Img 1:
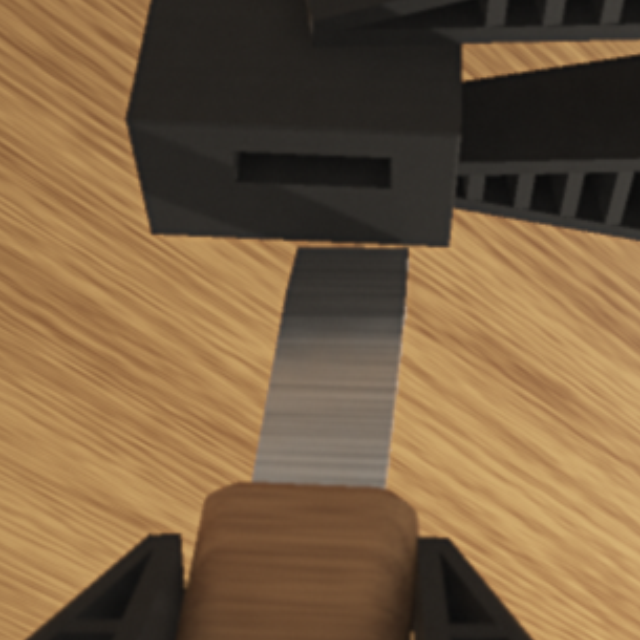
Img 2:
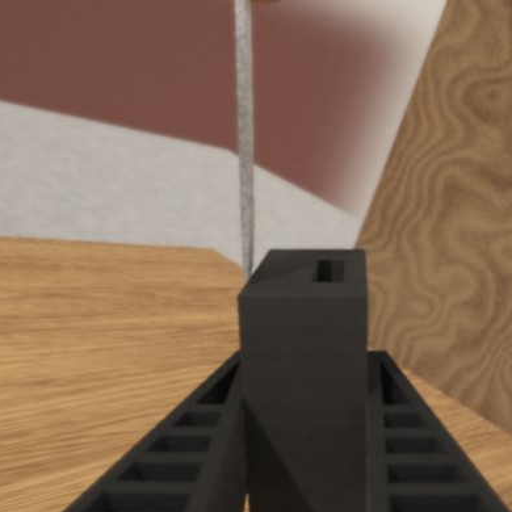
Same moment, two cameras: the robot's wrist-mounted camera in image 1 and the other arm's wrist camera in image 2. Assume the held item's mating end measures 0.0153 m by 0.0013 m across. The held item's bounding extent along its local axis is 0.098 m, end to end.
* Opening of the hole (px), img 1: [312, 170]
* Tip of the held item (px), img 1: [353, 248]
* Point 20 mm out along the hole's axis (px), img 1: [298, 300]
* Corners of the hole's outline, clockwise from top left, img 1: [232, 151], [391, 157], [390, 188], [236, 182]
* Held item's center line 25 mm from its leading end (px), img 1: [330, 405]
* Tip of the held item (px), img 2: [249, 272]
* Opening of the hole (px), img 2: [329, 270]
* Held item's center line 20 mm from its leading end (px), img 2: [246, 136]
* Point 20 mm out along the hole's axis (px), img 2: [328, 139]
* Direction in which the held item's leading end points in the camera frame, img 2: [-0.02, 0.95, 0.31]
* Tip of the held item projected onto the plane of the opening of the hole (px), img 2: [249, 275]
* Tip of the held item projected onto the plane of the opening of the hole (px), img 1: [353, 245]
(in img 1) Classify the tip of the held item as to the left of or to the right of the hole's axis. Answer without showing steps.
Right
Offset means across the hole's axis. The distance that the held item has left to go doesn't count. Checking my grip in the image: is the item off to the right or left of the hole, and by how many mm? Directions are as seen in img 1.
Right, 5.9 mm
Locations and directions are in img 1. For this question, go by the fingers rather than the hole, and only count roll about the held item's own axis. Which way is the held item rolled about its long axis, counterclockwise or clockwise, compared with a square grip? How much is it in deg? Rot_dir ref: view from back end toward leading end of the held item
5 degrees counterclockwise
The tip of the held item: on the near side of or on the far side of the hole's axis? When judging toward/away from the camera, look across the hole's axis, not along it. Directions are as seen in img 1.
Far side
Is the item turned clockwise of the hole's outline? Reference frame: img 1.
No.
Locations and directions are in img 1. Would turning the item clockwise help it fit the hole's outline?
Yes.
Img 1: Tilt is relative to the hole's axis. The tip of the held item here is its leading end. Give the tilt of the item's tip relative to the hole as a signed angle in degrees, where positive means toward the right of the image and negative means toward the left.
+3°
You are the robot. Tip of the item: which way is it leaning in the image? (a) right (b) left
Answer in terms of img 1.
a
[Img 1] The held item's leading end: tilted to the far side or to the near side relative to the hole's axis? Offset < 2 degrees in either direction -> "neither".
neither
